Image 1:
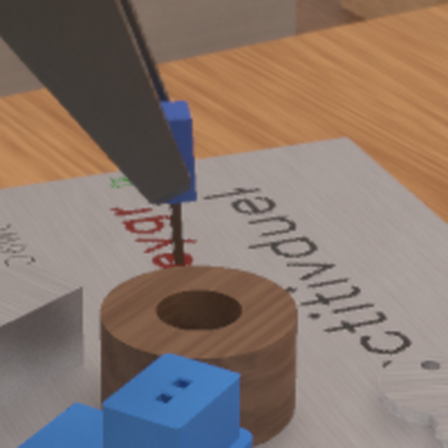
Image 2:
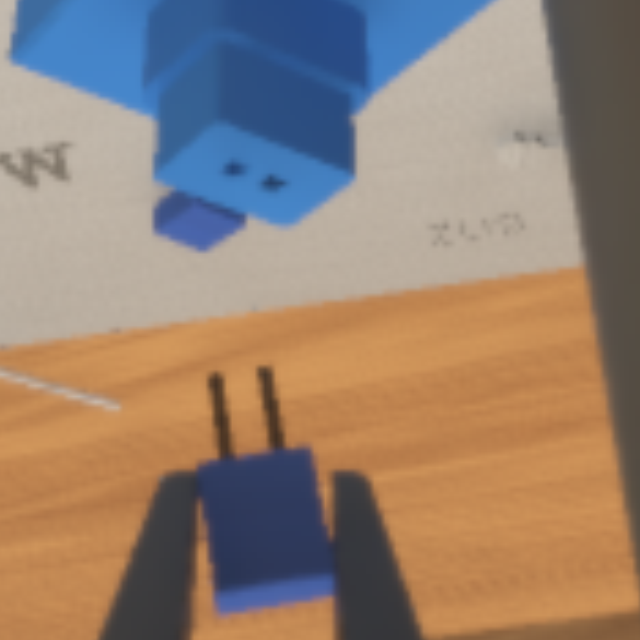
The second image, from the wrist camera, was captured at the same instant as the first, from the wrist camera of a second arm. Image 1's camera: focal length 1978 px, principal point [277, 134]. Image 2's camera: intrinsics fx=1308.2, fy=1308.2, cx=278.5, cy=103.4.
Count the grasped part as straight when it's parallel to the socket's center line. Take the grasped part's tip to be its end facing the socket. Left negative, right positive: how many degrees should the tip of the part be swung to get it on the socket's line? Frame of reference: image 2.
9°
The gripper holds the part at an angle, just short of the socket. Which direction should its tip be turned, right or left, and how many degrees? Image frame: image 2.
Right, 9 degrees
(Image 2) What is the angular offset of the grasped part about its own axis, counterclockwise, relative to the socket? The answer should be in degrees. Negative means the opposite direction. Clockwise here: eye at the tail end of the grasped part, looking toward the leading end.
35
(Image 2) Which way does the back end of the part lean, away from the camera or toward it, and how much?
Toward the camera, 3 degrees.
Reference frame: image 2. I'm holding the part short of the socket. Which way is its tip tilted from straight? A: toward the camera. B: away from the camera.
B
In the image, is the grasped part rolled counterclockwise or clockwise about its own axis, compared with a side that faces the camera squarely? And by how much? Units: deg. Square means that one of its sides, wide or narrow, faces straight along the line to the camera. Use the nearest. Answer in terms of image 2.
Unclear from this view: somewhere between 16° clockwise and 23° counterclockwise. I'd look again from closer, or from another side.
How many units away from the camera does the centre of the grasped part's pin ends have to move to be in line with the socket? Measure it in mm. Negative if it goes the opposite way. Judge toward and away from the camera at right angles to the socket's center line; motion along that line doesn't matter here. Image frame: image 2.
-0.9
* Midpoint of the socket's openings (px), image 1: [172, 389]
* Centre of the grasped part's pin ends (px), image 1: [178, 258]
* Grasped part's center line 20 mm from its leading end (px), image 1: [170, 128]
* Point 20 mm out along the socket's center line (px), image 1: [172, 273]
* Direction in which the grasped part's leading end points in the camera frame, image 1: [0.05, 0.97, 0.24]
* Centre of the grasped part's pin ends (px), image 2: [239, 373]
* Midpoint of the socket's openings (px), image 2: [254, 178]
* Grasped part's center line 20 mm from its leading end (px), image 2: [270, 565]
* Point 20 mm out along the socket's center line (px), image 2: [252, 341]
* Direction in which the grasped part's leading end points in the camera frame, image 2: [-0.16, -0.76, 0.62]
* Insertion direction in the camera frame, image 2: [0.00, -0.81, 0.59]
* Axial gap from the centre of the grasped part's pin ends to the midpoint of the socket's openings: 23.2 mm
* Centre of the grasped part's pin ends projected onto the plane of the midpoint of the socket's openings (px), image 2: [242, 182]
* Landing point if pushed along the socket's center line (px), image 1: [178, 393]
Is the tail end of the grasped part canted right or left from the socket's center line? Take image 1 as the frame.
Left
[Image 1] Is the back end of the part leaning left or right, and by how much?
Left, 3°
